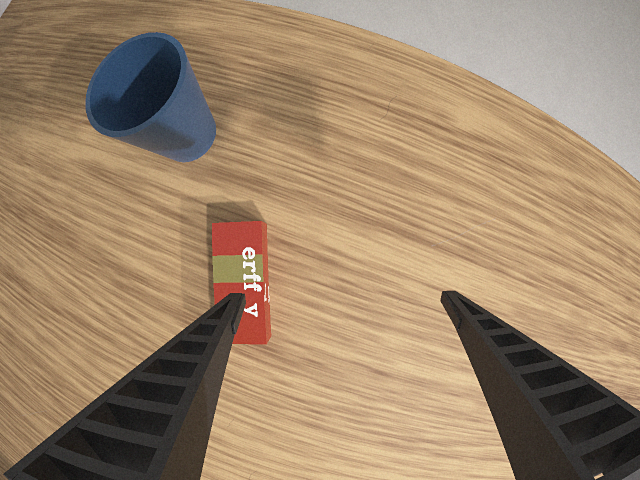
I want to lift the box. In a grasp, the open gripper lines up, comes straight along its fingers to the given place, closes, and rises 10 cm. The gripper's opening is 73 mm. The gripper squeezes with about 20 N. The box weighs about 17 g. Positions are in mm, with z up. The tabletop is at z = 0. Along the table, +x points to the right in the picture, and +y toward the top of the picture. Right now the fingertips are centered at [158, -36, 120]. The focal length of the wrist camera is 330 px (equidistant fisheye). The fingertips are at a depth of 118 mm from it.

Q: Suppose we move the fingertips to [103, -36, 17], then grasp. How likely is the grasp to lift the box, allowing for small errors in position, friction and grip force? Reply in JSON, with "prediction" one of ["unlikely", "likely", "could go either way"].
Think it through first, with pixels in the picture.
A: Open fingertips: [202, 276] and [305, 278]
Their height above the table: 17 mm
Way in: clear.
The fingers overlap it by 8 mm from their tips.
Width at the pads: 34 mm
Once gripped, the pads press on it head-on.
Weight: about 17 g
Center of mass: [241, 282]
The pads can hold that.
Answer: {"prediction": "likely"}
